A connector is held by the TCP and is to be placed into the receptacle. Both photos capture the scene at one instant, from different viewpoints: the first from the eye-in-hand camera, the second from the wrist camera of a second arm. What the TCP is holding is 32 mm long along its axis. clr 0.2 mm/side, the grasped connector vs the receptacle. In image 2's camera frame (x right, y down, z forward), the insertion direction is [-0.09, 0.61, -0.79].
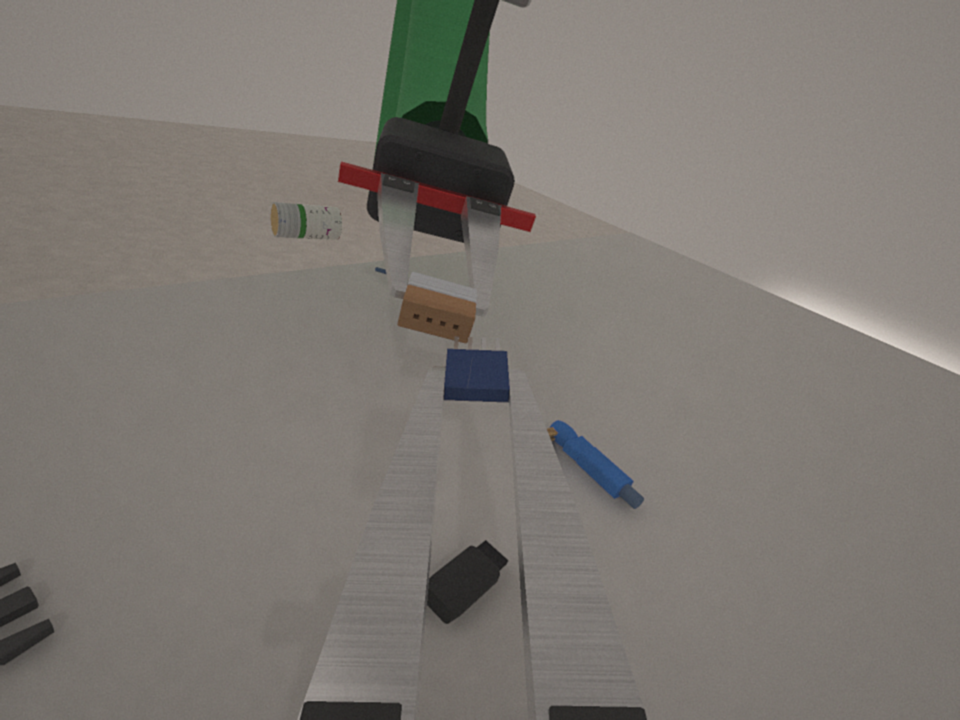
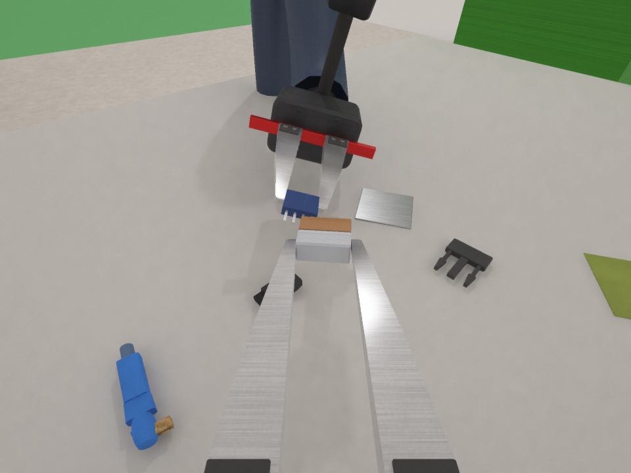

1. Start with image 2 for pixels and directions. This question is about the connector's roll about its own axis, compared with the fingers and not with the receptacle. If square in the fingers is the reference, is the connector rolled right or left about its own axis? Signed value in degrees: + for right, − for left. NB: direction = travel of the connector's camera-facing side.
0
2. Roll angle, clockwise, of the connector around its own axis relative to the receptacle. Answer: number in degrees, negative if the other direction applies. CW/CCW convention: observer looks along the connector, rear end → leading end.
-14
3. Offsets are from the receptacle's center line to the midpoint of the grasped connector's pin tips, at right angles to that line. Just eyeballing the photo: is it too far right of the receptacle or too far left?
It's too far left.
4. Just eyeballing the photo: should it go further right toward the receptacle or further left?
It should go further right.
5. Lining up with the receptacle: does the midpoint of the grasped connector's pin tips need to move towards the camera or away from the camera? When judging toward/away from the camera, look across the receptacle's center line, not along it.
towards
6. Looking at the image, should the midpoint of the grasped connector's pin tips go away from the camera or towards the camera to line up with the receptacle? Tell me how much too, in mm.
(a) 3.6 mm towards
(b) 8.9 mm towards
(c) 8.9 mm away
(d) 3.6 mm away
a
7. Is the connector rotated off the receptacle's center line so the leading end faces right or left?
right
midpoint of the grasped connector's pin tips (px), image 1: x=477, y=338
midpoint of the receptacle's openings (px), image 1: x=435, y=322
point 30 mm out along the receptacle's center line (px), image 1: x=426, y=369
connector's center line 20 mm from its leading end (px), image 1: x=476, y=371
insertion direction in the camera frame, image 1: [0.03, -0.58, 0.82]
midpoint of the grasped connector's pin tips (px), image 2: x=297, y=224
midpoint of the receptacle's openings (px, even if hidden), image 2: x=325, y=226
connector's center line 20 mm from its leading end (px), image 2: x=300, y=206
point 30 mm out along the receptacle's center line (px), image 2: x=329, y=198
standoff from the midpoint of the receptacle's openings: 1.9 mm
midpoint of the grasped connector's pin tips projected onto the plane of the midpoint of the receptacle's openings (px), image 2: x=296, y=226
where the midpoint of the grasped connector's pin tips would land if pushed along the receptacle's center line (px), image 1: x=477, y=336
